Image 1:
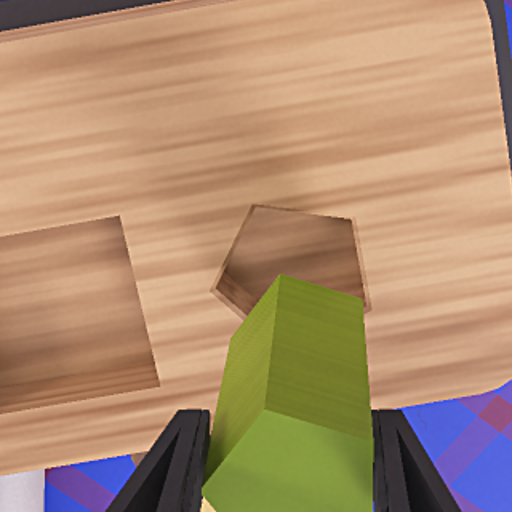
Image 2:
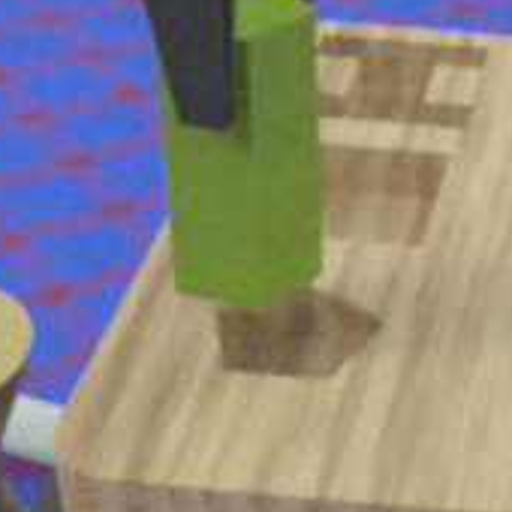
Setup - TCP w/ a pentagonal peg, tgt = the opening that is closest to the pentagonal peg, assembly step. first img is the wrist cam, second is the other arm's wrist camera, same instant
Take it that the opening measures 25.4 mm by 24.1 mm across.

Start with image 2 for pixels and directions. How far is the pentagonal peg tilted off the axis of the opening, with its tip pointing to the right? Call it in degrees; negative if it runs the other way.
-2

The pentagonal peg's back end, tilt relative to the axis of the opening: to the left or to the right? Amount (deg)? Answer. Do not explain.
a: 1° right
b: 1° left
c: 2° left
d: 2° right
d

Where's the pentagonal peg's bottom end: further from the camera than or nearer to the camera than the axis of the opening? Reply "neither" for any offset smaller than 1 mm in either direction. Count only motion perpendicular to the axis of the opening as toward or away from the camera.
further

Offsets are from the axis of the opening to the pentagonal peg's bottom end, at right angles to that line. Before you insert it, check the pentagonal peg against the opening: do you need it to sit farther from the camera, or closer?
Closer

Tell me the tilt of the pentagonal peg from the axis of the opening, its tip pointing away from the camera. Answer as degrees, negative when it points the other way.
-1

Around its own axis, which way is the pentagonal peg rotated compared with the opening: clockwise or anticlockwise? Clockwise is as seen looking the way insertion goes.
clockwise

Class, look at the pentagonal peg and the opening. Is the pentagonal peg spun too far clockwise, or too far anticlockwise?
clockwise

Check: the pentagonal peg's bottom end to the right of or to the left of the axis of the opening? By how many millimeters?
left, 6.1 mm
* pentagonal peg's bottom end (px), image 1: (303, 338)
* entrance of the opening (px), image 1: (294, 276)
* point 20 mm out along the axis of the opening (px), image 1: (295, 330)
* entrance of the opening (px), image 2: (291, 330)
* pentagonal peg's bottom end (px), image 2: (245, 271)
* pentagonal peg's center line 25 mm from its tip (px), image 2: (236, 119)
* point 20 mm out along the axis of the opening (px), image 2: (283, 217)
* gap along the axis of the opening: 10.1 mm
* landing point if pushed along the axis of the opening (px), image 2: (250, 327)
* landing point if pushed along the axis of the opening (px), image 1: (302, 310)

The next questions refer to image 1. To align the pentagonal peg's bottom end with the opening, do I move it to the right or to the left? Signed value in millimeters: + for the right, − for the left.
-1.2

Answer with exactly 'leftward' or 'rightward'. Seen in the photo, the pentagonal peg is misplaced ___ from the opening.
rightward
